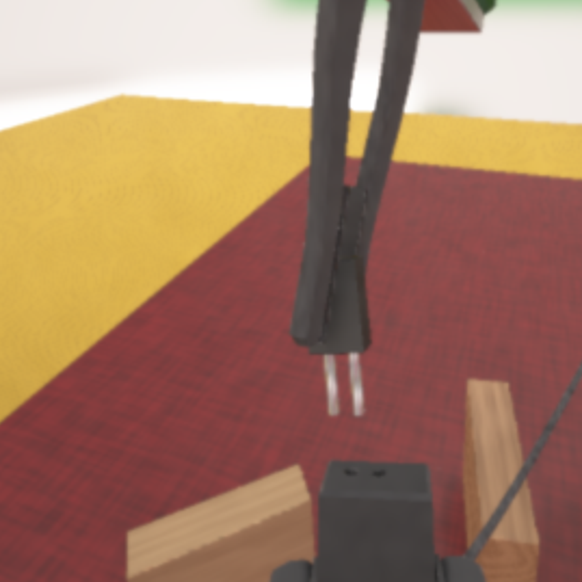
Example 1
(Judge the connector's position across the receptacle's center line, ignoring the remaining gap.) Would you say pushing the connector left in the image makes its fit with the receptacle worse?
Yes
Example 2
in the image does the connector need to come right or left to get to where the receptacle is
right
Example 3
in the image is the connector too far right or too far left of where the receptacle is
too far left
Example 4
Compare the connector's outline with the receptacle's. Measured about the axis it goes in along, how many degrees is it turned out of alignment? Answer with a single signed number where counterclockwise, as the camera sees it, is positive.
-12 degrees
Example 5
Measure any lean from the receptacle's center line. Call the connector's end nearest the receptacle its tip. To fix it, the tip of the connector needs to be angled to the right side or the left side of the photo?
It needs to be angled to the left side.
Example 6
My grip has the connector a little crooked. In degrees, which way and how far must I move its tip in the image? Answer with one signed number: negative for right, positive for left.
6°
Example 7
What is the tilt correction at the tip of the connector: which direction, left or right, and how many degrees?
Left, 6°
